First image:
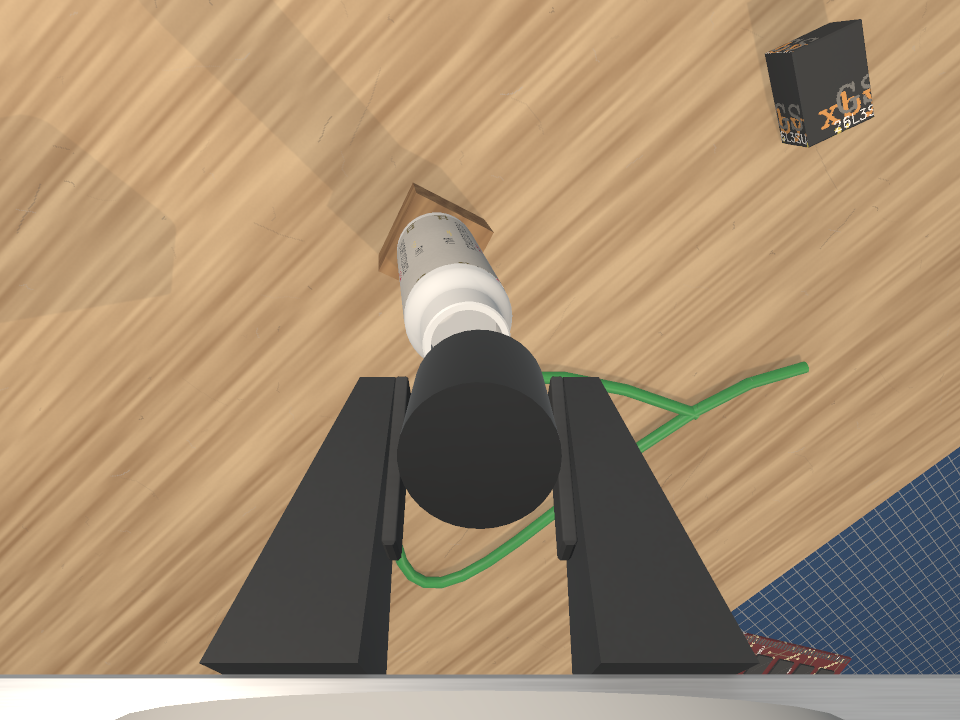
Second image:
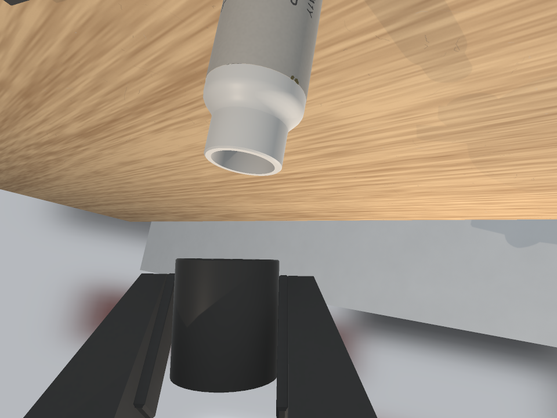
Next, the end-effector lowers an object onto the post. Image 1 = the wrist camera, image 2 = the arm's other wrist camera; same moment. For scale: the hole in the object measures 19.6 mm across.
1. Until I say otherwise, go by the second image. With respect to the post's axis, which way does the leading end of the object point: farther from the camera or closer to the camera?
closer

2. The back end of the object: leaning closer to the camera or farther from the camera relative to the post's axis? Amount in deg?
3 degrees farther

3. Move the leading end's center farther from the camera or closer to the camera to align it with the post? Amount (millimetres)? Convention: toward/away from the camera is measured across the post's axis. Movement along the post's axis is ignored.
0 mm

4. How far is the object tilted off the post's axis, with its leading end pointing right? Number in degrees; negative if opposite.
-9

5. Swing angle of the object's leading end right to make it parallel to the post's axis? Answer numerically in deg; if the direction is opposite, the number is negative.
9

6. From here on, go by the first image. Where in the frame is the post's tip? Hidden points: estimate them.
(467, 344)

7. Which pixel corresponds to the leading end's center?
(479, 391)

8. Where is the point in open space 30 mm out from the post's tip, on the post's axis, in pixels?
(491, 416)

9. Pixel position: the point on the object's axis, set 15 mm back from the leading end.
(479, 429)

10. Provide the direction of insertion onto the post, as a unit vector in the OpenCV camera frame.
[-0.14, -0.41, 0.90]

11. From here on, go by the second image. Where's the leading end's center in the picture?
(228, 259)

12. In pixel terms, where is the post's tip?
(242, 163)

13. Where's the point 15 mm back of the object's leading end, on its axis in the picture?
(226, 329)

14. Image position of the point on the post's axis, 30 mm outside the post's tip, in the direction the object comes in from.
(217, 294)

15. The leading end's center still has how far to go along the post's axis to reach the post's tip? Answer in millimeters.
22 mm

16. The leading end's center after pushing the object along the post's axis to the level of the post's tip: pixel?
(246, 164)

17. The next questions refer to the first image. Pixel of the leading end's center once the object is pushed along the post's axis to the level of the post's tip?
(463, 342)
